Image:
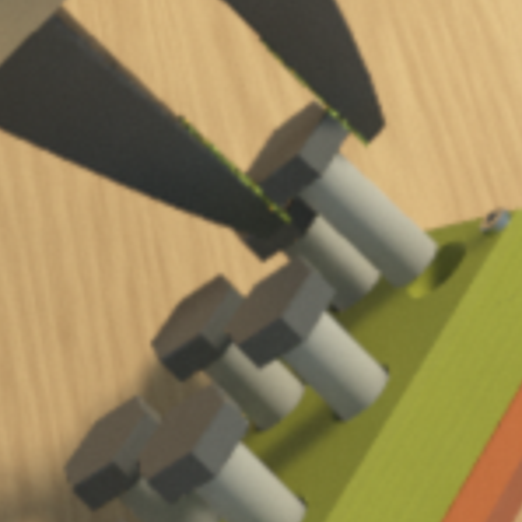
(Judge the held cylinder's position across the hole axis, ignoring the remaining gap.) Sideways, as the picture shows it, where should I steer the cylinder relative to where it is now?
Further right
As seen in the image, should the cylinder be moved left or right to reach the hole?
Right
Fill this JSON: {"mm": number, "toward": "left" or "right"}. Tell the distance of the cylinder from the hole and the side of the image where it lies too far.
{"mm": 2.8, "toward": "left"}
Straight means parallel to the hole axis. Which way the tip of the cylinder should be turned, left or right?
It should be turned to the left.
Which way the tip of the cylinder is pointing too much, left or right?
It points too much to the right.
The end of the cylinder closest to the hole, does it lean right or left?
It leans right.
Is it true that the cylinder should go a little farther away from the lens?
No
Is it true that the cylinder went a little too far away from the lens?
Yes
